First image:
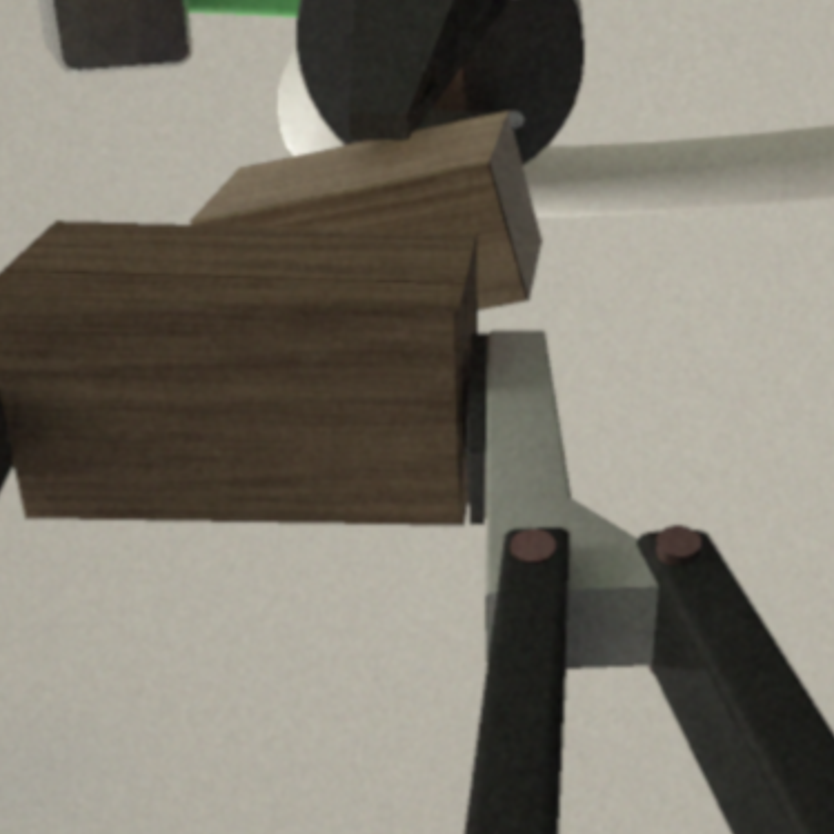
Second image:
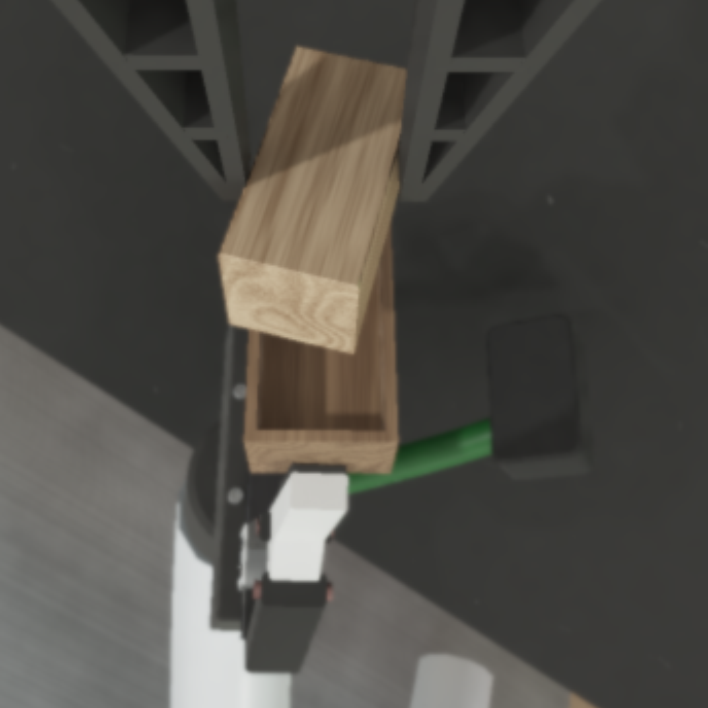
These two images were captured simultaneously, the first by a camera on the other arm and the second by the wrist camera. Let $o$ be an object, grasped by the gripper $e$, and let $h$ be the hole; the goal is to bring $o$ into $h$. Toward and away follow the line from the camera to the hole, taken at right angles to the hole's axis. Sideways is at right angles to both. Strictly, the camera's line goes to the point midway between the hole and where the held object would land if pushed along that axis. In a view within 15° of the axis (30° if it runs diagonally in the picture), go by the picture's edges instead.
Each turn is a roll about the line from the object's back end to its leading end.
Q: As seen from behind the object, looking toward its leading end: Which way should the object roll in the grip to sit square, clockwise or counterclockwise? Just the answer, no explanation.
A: counterclockwise
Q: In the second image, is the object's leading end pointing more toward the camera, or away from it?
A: away
